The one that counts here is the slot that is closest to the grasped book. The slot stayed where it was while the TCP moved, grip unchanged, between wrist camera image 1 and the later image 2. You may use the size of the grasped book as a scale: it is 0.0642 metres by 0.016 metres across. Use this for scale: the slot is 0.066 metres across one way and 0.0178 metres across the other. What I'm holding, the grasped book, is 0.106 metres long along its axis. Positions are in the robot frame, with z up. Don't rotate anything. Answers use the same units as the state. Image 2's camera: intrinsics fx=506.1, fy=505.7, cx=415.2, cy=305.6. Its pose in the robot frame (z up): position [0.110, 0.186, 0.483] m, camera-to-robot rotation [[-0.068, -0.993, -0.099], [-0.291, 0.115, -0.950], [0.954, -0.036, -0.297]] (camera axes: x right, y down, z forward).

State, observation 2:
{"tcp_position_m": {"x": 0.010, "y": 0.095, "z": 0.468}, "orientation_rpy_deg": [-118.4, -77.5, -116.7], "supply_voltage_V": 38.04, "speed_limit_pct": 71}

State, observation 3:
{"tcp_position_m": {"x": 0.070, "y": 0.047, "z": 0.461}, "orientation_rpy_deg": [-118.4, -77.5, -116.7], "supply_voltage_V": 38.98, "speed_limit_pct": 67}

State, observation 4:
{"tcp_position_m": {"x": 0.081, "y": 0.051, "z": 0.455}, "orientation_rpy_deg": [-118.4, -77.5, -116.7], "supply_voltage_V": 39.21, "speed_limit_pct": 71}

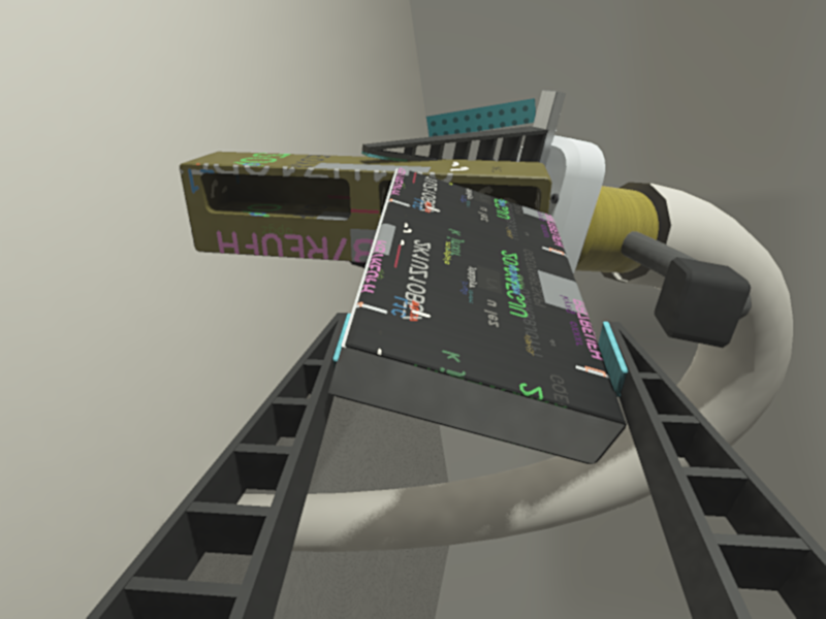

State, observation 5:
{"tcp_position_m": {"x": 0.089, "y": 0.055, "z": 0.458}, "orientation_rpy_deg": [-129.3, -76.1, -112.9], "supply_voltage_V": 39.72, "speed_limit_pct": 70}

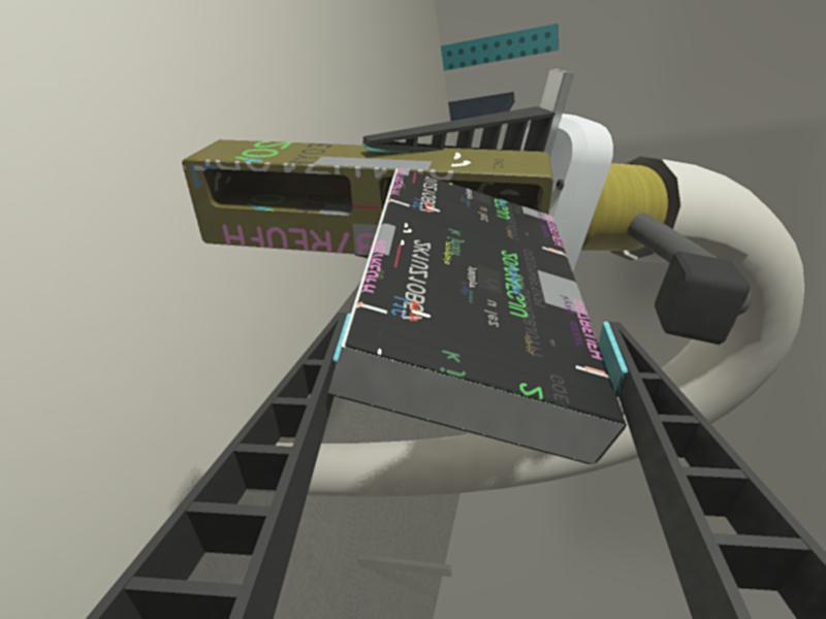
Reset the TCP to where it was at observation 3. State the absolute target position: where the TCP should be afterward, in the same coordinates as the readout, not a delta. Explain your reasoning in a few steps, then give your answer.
Now at {"x": 0.089, "y": 0.055, "z": 0.458}
Move by {"x": -0.019, "y": -0.008, "z": 0.003}
x: 0.089 - 0.019 = 0.070
y: 0.055 - 0.008 = 0.047
z: 0.458 + 0.003 = 0.461
Final answer: {"x": 0.070, "y": 0.047, "z": 0.461}
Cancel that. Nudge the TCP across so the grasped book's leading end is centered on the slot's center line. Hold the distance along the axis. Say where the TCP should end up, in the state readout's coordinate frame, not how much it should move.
{"x": 0.089, "y": 0.056, "z": 0.452}
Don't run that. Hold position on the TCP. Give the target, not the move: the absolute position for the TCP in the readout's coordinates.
{"x": 0.089, "y": 0.055, "z": 0.458}
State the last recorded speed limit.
70%
